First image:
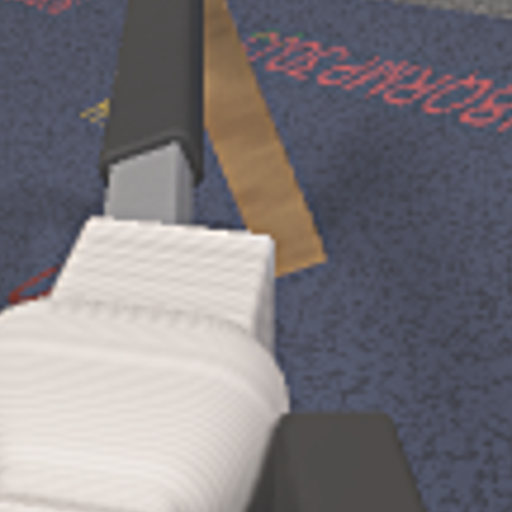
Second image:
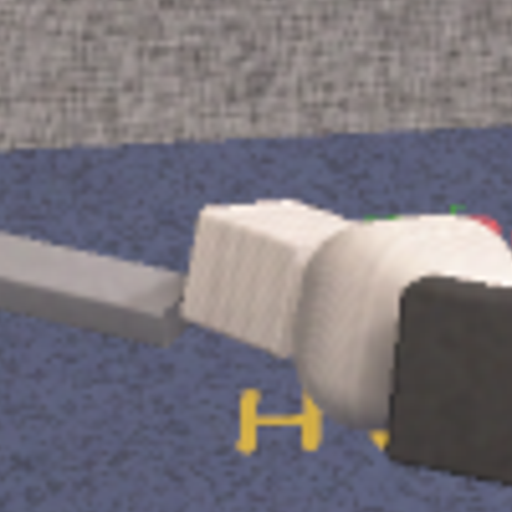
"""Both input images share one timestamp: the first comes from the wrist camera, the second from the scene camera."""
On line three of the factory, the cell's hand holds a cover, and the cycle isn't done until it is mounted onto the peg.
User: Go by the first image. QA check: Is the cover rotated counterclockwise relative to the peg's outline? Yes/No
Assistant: No
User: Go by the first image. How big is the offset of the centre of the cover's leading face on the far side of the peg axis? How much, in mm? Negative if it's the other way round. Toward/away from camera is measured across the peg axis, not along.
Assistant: -6.5
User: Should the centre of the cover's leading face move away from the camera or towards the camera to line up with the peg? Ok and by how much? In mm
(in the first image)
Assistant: Away, 6.5 mm
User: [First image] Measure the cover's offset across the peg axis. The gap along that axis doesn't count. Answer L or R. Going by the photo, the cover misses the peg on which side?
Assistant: R
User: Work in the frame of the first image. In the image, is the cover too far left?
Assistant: No
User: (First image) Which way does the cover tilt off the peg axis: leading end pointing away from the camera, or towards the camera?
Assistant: Towards
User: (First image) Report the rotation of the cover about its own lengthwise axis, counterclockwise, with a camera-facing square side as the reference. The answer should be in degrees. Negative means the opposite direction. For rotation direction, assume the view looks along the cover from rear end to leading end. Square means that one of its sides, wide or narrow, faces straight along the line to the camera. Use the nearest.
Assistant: 16.2
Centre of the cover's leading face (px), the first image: (179, 287)
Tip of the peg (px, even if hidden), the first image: (137, 331)
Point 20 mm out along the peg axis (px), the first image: (126, 461)
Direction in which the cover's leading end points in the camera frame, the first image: [0.23, -0.28, 0.93]
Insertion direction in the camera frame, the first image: [0.06, -0.21, 0.97]
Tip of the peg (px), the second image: (183, 313)
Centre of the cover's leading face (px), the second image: (236, 258)
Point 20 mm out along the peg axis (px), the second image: (347, 351)
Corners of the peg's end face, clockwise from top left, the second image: (161, 314), (201, 276), (204, 312), (164, 351)
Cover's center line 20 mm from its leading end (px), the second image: (382, 313)
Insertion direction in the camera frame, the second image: [-0.85, -0.20, 0.49]
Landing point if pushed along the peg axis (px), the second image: (207, 252)
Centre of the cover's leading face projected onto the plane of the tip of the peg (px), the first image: (179, 268)
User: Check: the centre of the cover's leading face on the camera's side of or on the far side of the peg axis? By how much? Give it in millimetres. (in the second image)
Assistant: Far side, 2.3 mm
